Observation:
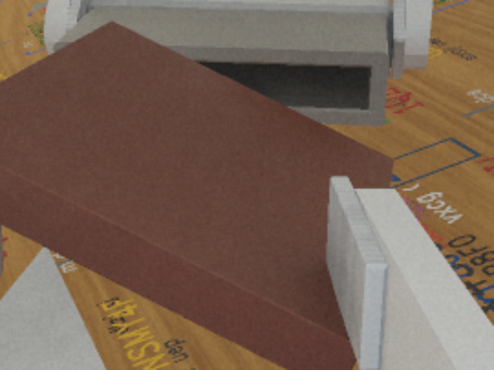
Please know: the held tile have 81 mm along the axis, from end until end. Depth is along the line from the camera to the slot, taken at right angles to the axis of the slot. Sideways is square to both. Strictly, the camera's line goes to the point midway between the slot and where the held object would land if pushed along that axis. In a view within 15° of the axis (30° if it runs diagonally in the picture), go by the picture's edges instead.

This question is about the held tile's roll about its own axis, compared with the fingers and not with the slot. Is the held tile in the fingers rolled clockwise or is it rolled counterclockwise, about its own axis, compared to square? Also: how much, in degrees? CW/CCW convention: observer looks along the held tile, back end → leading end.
clockwise, 24.1°
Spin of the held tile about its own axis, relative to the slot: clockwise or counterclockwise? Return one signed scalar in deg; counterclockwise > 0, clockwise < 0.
-23.5
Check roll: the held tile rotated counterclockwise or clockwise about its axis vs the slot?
clockwise
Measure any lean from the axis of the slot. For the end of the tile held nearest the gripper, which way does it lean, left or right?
left
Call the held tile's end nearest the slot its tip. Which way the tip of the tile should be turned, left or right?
It should be turned to the left.
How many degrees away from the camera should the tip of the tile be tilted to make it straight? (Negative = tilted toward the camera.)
-2.1°
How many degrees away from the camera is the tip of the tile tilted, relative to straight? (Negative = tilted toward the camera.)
2.1°
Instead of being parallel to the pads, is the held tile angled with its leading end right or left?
right
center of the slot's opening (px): [217, 83]
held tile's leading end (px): [244, 105]
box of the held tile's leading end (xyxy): [98, 20, 394, 191]
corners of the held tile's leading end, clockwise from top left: [112, 20], [394, 159], [376, 191], [98, 53]
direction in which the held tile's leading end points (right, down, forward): [0.22, -0.30, 0.93]
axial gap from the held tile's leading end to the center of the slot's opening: 12.7 mm
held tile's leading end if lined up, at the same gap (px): [208, 102]
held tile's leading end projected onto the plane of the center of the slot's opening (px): [250, 86]
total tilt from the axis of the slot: 5.1°
